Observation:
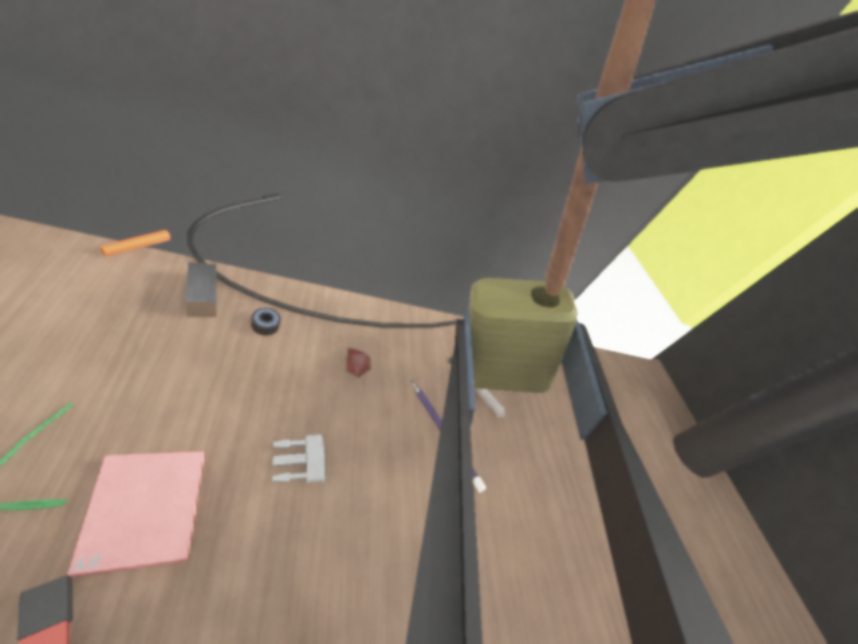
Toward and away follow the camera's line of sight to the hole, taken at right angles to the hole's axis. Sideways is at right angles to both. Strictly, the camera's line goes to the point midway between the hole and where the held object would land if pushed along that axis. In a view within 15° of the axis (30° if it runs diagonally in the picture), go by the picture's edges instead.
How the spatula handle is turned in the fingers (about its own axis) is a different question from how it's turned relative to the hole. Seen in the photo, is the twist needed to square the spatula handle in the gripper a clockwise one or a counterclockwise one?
It's a clockwise twist.

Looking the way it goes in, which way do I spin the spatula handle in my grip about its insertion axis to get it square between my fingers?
Clockwise

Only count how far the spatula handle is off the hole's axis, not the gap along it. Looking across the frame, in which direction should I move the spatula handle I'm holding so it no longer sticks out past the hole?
To the left.
